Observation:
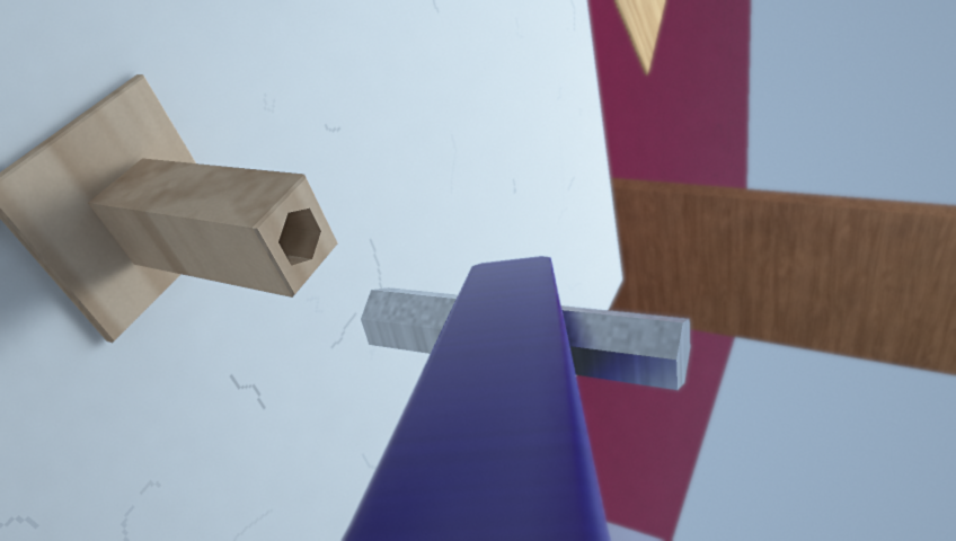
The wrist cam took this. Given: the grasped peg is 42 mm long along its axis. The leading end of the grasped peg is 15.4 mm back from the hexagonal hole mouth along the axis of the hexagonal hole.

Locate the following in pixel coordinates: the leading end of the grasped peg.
(378, 315)

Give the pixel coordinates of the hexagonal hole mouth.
(300, 236)

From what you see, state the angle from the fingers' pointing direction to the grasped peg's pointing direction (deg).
70 deg

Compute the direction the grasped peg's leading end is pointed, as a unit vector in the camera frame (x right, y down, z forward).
[-0.89, -0.08, 0.44]

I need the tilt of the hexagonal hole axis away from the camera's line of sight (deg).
48 deg

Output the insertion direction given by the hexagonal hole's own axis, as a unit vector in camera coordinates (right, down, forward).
[-0.87, -0.14, 0.48]

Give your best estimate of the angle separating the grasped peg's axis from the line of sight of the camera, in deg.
57 deg

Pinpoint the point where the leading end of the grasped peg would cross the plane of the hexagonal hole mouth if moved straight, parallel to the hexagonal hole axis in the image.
(297, 298)

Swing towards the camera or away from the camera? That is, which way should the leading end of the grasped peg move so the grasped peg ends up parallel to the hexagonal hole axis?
away

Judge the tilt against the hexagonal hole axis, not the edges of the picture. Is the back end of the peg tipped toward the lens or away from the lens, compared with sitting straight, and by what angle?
Away from the lens, 2°

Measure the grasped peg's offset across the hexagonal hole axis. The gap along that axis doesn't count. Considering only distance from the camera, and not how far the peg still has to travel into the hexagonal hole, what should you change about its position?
Move it closer to the camera

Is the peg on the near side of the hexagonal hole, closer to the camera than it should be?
No

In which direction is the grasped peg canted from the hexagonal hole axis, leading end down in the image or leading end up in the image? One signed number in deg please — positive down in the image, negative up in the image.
4

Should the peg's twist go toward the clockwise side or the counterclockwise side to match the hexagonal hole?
counterclockwise
